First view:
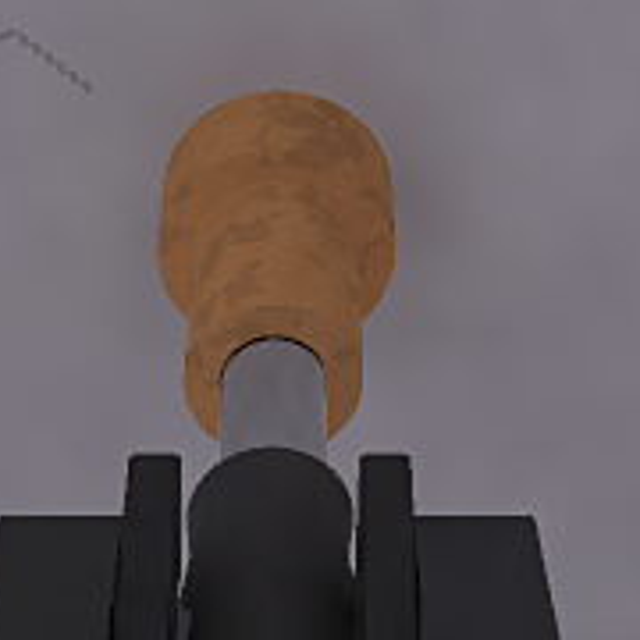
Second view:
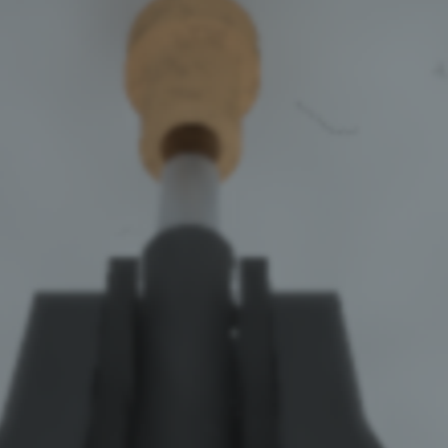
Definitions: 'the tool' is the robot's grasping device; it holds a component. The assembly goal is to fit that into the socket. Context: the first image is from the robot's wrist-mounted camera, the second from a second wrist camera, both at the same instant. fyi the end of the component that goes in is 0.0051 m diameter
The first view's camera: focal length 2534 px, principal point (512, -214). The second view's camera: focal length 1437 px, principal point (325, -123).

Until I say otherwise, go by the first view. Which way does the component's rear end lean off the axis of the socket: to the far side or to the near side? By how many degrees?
2° to the near side
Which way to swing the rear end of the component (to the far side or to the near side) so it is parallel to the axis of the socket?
Far side
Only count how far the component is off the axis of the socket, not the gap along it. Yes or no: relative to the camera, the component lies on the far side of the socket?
No
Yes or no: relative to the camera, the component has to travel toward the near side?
No
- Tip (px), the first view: (273, 383)
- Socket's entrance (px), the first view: (273, 382)
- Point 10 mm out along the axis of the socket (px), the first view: (270, 505)
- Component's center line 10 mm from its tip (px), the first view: (270, 501)
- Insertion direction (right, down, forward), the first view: [-0.07, -0.36, 0.93]
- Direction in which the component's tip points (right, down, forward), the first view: [-0.08, -0.32, 0.95]
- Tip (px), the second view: (189, 177)
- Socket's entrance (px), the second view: (190, 148)
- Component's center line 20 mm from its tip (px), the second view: (186, 338)
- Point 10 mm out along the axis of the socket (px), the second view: (189, 215)
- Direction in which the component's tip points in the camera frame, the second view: [-0.07, -0.40, 0.91]
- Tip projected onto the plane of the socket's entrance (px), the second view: (190, 163)
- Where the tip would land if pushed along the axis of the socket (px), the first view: (274, 356)
